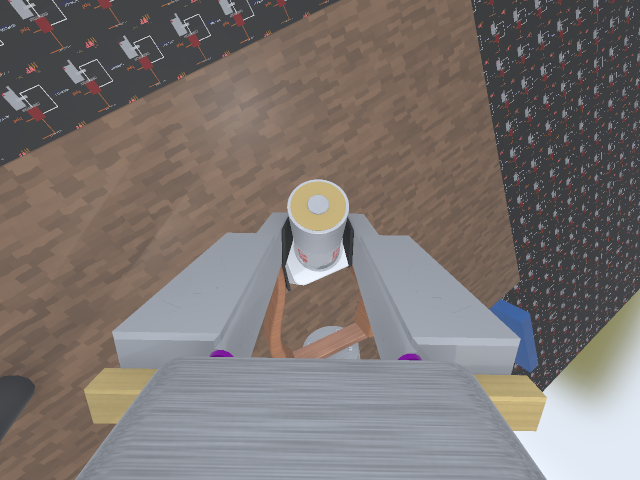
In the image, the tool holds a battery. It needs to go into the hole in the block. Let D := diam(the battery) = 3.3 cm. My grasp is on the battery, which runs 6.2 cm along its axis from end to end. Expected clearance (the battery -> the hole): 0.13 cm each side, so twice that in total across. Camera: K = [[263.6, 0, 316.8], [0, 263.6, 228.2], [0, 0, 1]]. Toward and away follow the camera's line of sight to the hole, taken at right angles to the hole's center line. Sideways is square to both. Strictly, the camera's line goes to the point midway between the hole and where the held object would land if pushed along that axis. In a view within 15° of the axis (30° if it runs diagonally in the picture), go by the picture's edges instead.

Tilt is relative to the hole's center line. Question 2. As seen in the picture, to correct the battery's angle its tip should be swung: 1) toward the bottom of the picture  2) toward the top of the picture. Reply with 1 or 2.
2
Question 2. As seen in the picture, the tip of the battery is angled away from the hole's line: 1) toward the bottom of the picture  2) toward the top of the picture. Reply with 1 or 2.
1
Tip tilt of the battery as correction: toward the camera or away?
As correction, the tip should be tilted 6° toward the camera.
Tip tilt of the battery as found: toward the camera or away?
As found, the tip is tilted 6° away from the camera.
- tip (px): (317, 244)
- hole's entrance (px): (318, 246)
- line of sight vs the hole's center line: 15 degrees
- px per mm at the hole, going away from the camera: 1.3
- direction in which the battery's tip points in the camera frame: [0.00, 0.40, 0.92]
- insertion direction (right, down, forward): [-0.24, 0.17, 0.96]
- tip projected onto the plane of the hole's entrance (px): (315, 245)
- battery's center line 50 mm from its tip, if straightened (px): (338, 234)
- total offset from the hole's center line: 2.8 mm
